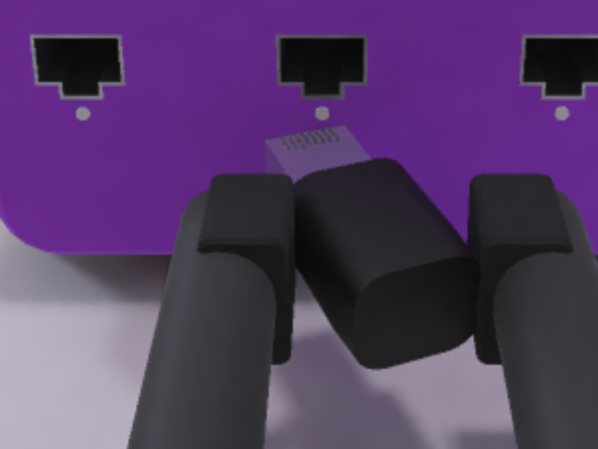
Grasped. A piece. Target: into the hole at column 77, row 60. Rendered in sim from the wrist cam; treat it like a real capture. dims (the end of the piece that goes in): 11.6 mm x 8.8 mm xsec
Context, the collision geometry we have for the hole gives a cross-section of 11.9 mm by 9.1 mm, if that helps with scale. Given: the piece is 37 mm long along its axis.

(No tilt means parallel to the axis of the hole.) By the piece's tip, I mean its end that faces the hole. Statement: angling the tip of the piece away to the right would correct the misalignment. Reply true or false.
true

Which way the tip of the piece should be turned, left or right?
It should be turned to the right.

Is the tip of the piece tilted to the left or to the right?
The tip is tilted to the left.

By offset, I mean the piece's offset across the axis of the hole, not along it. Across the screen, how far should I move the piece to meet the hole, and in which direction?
33.9 mm to the left

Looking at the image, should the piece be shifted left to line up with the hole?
Yes

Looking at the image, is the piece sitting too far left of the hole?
No

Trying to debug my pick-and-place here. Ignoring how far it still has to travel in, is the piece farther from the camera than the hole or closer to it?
Farther

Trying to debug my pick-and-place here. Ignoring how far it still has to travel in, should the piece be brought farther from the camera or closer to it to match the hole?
Closer
